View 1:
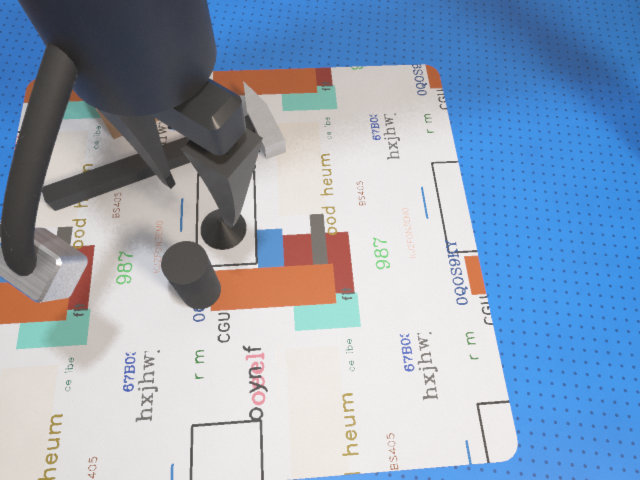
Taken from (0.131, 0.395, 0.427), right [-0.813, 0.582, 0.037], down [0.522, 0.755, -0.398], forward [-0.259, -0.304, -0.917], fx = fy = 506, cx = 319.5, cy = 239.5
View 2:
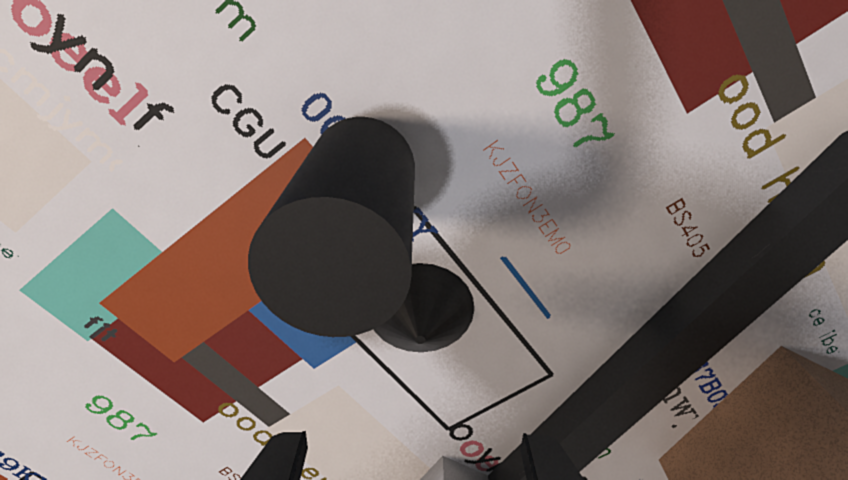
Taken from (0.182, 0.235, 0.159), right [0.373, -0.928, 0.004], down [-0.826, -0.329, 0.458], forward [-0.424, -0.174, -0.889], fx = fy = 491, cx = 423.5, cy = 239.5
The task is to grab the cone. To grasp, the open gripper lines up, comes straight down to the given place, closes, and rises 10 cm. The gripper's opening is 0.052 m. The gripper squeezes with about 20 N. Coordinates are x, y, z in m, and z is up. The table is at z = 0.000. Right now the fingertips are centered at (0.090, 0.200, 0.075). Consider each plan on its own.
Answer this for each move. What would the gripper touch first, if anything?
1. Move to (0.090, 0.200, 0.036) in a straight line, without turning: Nothing
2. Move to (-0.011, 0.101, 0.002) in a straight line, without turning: The hammer
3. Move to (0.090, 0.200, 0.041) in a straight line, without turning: Nothing
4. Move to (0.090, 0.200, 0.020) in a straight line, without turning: Nothing
